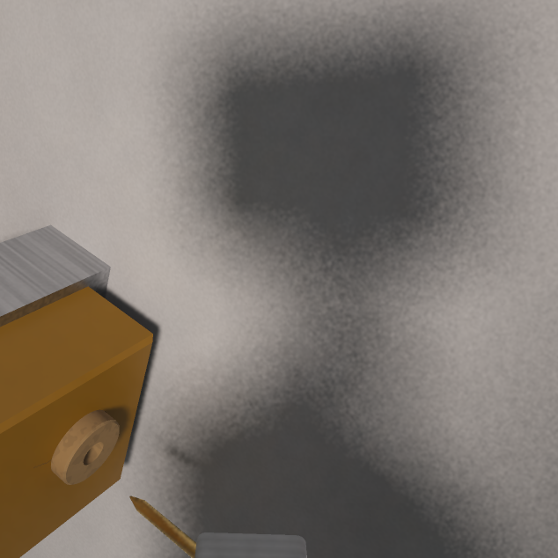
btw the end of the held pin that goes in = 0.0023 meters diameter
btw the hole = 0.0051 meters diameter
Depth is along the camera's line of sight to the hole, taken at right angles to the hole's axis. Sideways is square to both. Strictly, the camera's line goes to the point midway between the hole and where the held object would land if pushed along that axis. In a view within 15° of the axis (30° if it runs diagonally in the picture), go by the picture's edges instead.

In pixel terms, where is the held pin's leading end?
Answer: (130, 496)
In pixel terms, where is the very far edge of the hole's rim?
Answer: (97, 457)
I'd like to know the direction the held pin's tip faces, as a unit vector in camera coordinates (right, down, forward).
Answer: [-0.69, -0.22, 0.69]
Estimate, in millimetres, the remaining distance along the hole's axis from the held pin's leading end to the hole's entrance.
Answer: 10.2 mm
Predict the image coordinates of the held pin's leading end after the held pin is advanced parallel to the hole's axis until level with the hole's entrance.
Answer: (92, 462)
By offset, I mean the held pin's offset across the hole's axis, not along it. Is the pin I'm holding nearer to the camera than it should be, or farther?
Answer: It's farther than it should be.
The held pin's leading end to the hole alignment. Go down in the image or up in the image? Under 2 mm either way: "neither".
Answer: neither
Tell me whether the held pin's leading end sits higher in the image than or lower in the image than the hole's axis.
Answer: lower
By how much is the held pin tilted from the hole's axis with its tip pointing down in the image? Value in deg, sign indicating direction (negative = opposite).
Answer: +1.2
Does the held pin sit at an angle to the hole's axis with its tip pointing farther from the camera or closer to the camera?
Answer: farther
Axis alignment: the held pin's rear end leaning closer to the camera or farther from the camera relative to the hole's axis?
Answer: closer
